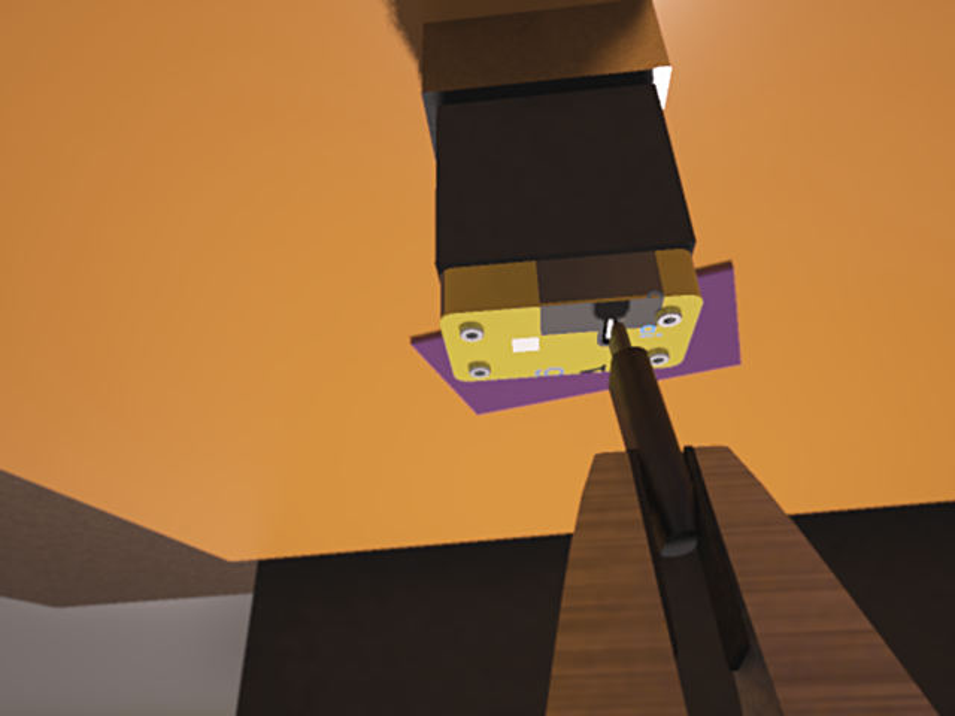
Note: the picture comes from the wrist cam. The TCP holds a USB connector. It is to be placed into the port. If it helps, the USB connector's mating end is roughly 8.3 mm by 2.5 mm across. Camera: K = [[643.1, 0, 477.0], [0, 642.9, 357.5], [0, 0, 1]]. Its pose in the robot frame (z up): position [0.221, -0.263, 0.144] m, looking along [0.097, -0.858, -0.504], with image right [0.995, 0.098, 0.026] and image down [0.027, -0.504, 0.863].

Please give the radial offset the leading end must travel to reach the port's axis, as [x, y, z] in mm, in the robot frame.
[0.8, -4.9, 0.0]

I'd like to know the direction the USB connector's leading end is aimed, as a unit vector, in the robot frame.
[-0.08, -0.10, -0.99]

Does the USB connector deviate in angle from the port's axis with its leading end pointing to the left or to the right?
Left

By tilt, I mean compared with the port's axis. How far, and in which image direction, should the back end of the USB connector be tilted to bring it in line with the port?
6° to the left

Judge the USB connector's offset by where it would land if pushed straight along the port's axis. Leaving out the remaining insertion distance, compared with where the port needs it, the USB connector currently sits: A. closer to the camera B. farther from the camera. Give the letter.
A

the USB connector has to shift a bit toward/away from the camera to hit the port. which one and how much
away, 5 mm

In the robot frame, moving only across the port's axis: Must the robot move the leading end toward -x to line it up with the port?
No

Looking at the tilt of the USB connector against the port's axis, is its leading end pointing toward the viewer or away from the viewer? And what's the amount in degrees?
4° away

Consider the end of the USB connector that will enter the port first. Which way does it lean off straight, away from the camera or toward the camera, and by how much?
Away from the camera, 4°

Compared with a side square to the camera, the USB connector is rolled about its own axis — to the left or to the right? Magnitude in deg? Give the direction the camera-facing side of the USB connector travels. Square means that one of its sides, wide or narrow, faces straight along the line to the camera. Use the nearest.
14° right

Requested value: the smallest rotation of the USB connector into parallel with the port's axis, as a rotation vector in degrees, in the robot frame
[6, -5, 0]

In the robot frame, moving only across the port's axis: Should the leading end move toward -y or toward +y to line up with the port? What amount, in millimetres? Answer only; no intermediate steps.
5 mm -y

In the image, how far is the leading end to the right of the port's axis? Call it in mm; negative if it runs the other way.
+1

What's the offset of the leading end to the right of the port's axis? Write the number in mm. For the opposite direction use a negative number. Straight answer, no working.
+1
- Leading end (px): (616, 336)
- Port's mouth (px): (610, 332)
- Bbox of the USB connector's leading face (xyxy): [608, 321, 624, 349]
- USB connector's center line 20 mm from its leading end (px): (647, 435)
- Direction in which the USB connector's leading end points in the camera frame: [-0.12, -0.81, 0.58]
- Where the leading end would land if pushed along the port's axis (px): (613, 317)
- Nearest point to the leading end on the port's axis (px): (612, 350)
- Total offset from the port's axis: 5 mm
